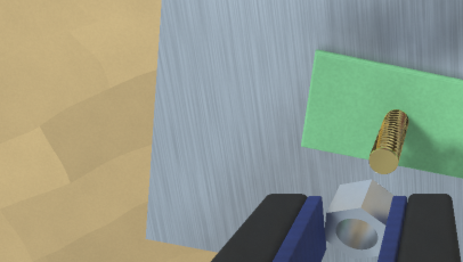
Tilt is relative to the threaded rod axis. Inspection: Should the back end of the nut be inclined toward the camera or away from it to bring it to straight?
The back end should be inclined 11° toward the camera.
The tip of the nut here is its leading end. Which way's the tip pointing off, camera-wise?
Toward the camera.
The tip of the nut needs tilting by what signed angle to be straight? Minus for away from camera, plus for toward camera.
-11°
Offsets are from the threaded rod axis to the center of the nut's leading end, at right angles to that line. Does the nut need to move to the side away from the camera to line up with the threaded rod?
Yes
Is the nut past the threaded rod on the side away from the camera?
No
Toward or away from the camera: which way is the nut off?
Toward the camera
